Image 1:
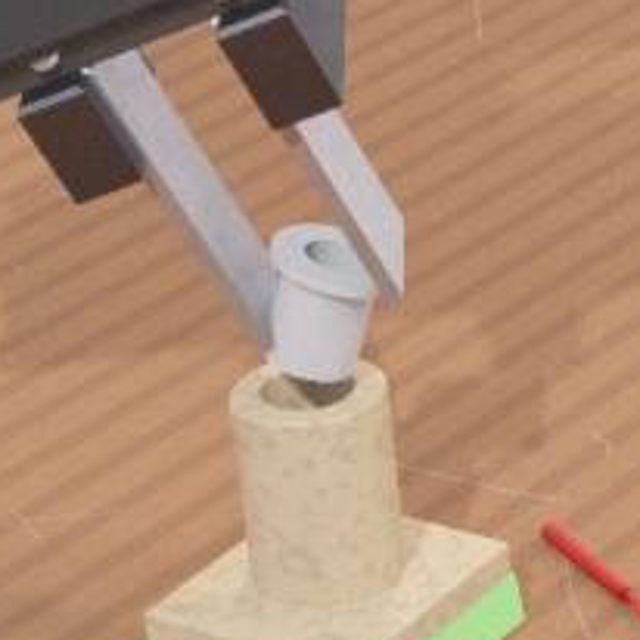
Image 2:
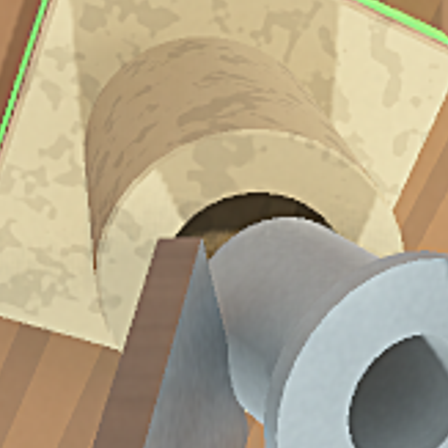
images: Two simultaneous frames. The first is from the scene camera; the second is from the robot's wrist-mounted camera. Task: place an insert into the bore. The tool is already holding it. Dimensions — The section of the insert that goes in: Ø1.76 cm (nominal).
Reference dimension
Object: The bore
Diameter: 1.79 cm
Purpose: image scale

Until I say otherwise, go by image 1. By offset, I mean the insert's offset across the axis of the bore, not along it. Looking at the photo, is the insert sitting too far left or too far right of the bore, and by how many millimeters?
Too far right, 0.8 mm
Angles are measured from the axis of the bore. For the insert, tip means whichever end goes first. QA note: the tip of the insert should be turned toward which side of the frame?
Right
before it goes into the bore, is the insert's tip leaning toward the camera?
no
